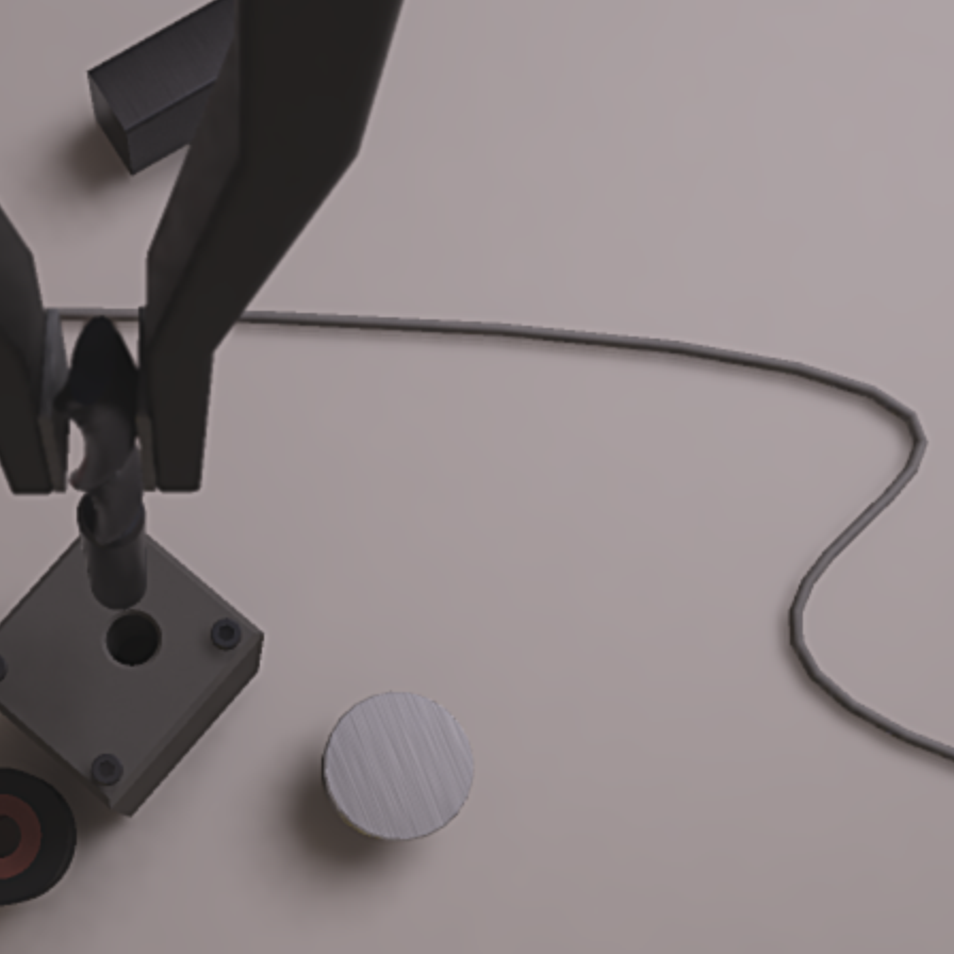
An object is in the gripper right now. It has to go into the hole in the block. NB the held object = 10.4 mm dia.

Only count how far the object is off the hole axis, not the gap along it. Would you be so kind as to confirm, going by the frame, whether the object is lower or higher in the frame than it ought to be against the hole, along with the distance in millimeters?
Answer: Higher, 6 mm
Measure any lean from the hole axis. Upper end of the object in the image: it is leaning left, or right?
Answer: right
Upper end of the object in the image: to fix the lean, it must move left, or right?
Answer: left
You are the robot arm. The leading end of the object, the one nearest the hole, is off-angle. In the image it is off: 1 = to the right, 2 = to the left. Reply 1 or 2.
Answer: 2
